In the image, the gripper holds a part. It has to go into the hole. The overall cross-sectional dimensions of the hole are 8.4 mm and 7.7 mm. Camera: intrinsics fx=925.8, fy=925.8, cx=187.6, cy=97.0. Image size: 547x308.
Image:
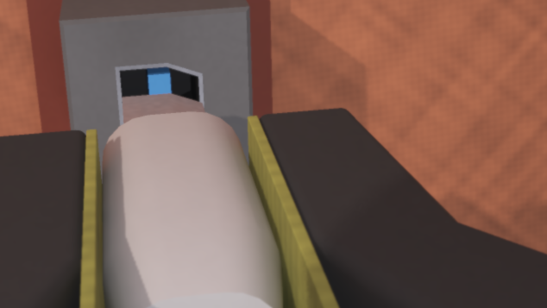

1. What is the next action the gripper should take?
It's lined up and straight, so guide it straight in.
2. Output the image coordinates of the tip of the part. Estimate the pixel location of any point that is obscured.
(164, 133)
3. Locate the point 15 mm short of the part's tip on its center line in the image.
(177, 207)
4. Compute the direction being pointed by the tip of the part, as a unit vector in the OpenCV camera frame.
[-0.09, -0.35, 0.93]
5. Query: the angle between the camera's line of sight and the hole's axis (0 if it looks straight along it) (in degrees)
22
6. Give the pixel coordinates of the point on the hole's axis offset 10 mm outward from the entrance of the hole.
(168, 147)
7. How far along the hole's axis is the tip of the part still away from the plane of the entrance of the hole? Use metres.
0.0071 m
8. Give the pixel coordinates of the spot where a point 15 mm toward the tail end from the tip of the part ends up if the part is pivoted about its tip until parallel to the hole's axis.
(176, 207)
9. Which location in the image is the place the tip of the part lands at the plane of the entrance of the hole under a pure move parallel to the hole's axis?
(160, 105)
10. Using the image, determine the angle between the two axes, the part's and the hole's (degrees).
0
